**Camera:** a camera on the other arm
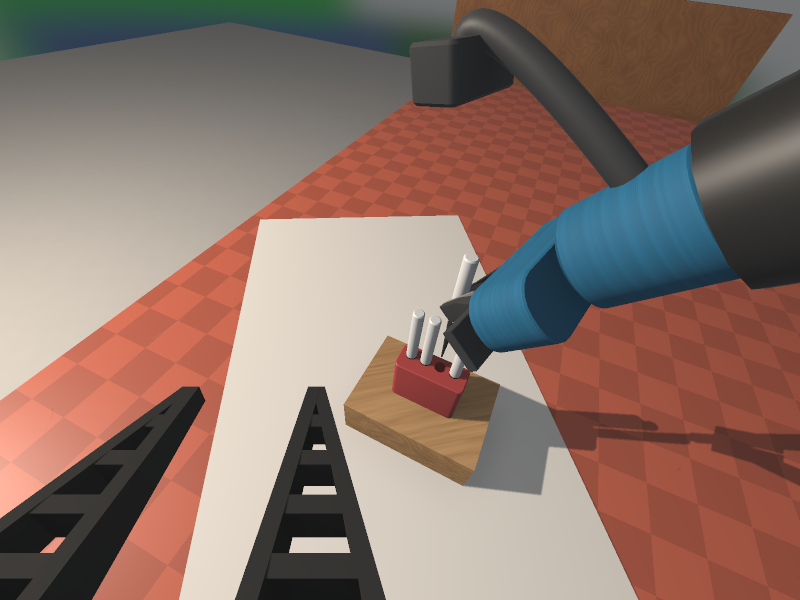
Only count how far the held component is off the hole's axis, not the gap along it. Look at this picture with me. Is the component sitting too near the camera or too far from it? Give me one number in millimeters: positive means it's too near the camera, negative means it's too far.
+3.7 mm
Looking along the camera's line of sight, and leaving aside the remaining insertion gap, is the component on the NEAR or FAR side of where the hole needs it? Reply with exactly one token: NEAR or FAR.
NEAR
